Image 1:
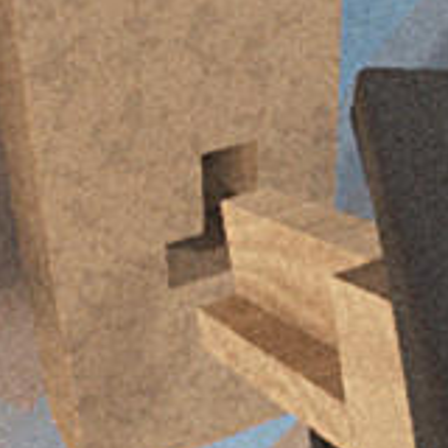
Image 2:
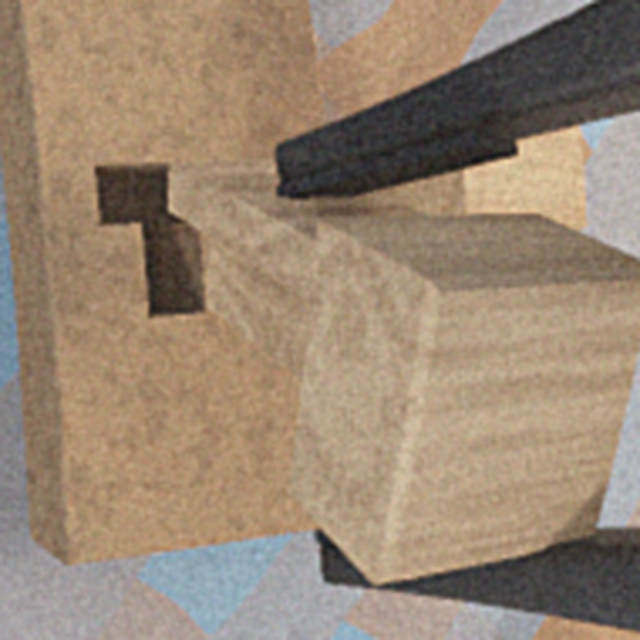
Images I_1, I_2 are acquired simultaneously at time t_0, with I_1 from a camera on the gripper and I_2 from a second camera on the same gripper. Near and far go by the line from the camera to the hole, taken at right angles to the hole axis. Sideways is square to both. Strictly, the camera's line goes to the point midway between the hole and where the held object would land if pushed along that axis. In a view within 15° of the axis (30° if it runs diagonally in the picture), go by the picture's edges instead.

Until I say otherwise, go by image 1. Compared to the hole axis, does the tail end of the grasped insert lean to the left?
No
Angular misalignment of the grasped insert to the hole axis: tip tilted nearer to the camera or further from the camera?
Further
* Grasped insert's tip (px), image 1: (255, 262)
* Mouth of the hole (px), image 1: (230, 210)
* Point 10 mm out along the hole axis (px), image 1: (260, 240)
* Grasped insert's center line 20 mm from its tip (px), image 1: (325, 296)
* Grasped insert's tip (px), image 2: (233, 233)
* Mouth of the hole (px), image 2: (171, 238)
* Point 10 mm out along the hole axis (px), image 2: (197, 235)
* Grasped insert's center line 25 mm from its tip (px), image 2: (317, 285)
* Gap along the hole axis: 15.0 mm
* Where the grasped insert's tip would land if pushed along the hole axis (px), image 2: (192, 238)
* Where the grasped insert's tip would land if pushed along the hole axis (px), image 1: (211, 216)
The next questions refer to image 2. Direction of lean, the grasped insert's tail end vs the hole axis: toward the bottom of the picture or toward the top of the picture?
Down
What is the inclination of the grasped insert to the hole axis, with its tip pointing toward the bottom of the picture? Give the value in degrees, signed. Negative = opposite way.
-18
